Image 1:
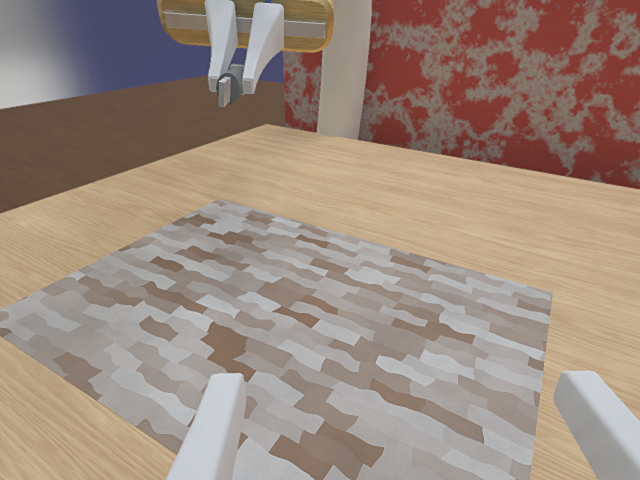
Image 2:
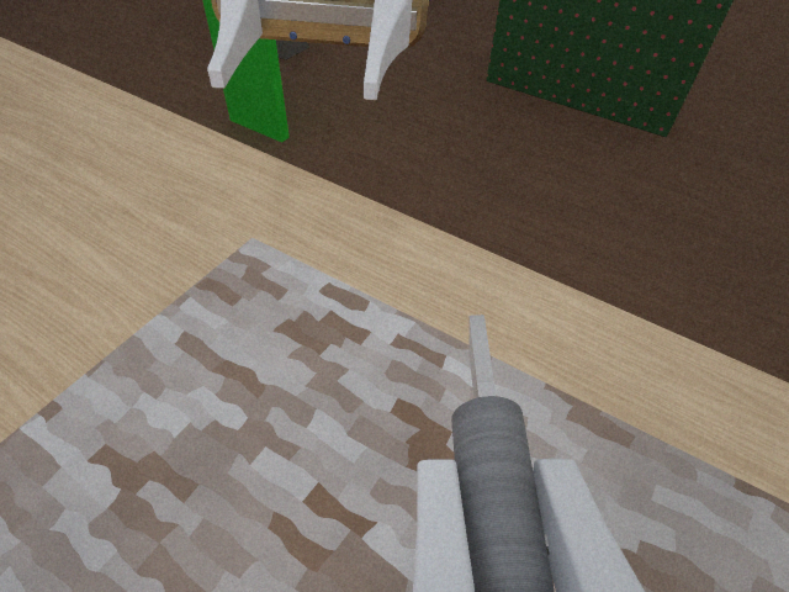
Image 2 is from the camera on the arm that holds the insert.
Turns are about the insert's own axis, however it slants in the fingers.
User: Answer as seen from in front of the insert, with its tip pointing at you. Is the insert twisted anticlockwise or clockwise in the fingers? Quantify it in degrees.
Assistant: 5° clockwise
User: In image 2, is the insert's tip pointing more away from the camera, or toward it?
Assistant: away
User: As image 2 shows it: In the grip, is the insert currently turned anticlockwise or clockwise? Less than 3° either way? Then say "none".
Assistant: anticlockwise
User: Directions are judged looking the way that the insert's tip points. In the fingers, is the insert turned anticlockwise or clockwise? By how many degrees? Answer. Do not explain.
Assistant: 5° anticlockwise
